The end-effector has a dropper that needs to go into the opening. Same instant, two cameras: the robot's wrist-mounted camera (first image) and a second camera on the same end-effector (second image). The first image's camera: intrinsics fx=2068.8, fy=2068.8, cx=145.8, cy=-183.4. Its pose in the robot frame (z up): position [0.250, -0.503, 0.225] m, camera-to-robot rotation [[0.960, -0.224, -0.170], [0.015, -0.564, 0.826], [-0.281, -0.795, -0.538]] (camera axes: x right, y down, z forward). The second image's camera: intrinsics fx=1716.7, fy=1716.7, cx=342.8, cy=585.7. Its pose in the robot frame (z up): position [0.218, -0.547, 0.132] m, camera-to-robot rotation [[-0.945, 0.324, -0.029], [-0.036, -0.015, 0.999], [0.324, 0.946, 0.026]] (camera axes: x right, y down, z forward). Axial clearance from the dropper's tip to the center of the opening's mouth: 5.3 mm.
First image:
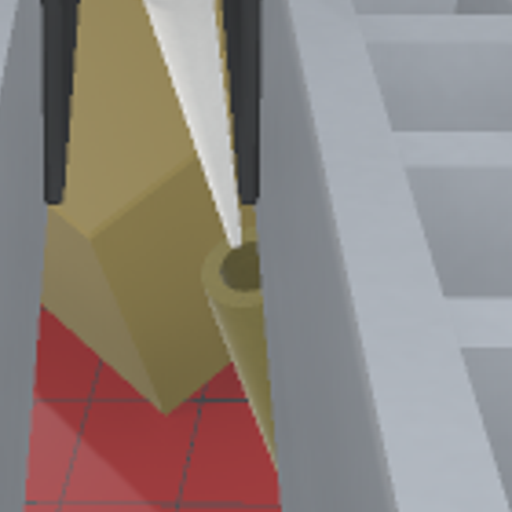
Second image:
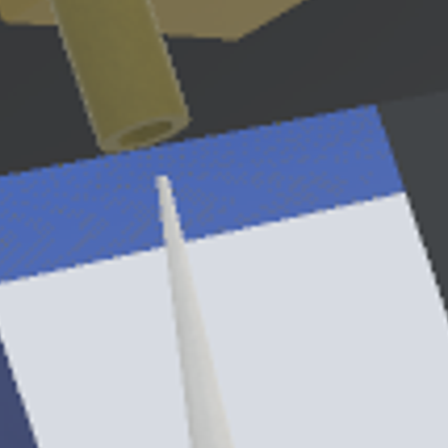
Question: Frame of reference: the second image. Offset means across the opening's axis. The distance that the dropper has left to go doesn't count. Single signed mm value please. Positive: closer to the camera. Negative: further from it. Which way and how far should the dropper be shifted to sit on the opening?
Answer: -1.9
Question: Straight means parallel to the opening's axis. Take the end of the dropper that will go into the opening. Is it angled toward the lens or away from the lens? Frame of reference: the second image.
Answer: Away from the lens
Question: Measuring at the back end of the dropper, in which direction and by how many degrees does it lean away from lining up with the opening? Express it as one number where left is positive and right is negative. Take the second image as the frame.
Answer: +8°
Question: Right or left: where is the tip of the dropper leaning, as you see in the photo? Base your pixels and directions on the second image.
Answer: right
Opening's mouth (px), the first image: (252, 265)
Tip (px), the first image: (236, 242)
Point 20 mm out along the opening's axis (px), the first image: (194, 111)
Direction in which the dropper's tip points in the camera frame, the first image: [0.14, 0.63, 0.77]
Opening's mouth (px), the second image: (145, 133)
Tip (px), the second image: (162, 177)
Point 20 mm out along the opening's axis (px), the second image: (207, 316)
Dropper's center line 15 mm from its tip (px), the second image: (186, 309)
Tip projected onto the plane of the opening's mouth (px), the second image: (145, 128)
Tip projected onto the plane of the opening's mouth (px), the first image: (250, 281)
